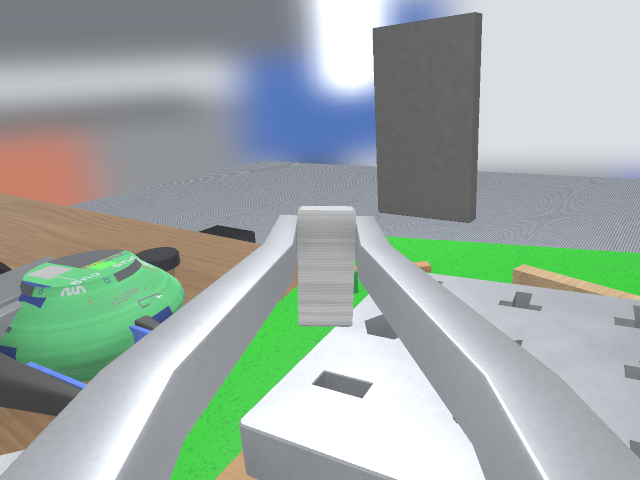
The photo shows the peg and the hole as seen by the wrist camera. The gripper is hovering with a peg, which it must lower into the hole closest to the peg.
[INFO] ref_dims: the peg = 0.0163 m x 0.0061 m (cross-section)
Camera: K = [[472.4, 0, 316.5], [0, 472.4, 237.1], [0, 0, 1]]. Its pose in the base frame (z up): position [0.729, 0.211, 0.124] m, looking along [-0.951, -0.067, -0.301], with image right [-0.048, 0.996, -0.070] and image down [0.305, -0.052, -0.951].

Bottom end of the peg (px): (325,323)
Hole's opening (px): (342,383)
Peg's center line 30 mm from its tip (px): (326,230)
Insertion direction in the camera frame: [0.07, 0.95, 0.30]
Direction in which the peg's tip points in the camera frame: [0.00, 0.94, 0.34]
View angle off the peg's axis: 60°
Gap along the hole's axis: 28.0 mm
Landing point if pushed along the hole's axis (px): (330,400)

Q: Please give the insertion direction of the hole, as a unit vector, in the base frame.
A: [0.00, 0.00, -1.00]

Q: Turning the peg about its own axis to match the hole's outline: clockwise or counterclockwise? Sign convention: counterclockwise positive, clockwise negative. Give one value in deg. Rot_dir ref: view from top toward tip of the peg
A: -29

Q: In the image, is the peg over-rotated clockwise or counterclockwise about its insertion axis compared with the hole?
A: counterclockwise

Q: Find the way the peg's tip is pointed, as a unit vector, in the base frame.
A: [-0.04, -0.08, -1.00]

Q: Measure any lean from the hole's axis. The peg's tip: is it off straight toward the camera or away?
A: Away, by 2°.

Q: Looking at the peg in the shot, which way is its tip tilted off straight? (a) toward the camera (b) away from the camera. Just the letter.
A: b

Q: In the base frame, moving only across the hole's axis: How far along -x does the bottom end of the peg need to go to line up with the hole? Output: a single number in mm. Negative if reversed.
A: +8.7

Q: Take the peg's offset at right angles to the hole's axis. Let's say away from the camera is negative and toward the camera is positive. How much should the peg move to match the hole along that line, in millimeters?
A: -8.5 mm

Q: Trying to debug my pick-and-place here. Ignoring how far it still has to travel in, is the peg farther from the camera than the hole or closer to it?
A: Closer

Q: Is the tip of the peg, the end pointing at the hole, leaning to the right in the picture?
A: No
